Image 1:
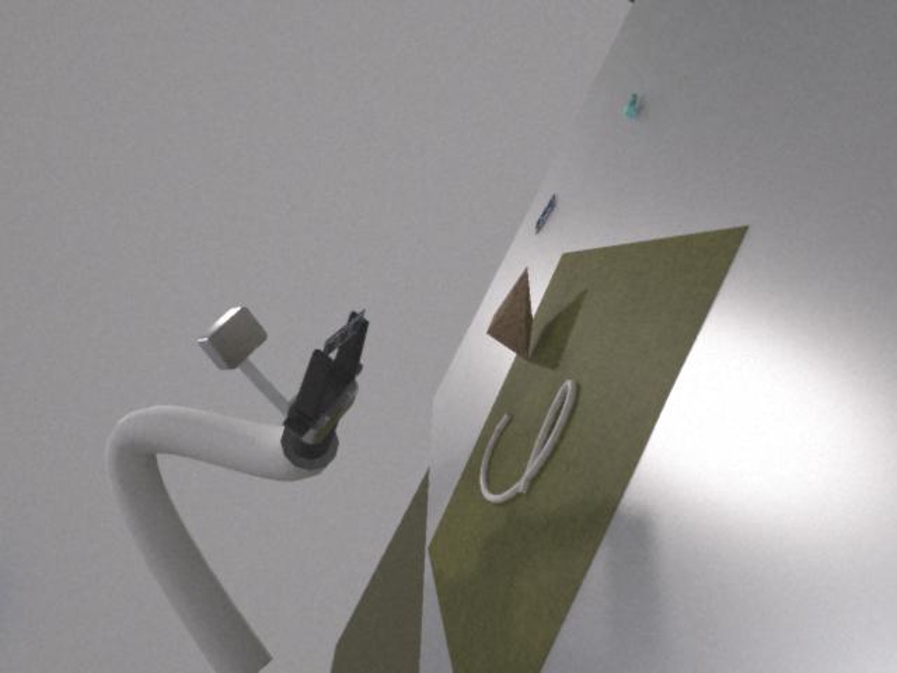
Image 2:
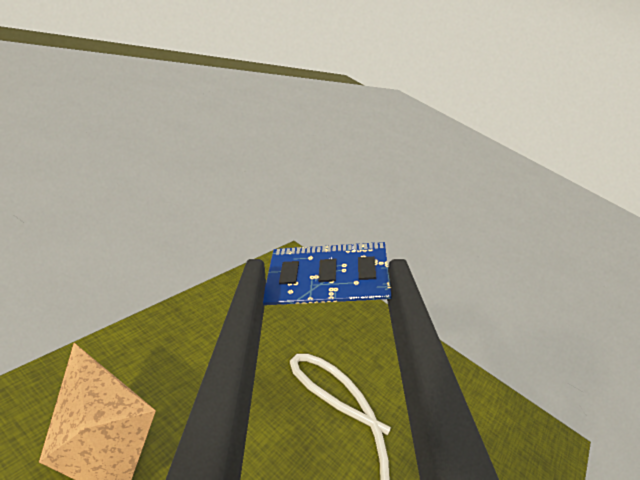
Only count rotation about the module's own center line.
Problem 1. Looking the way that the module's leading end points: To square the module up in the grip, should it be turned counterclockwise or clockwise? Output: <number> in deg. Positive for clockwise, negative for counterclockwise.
7
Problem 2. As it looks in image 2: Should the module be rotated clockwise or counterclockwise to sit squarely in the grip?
Clockwise
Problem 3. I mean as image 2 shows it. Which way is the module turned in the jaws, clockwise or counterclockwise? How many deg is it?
Counterclockwise, 7°
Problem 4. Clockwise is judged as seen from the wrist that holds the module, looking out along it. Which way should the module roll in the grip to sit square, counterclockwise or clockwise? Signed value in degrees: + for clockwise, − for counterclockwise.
7
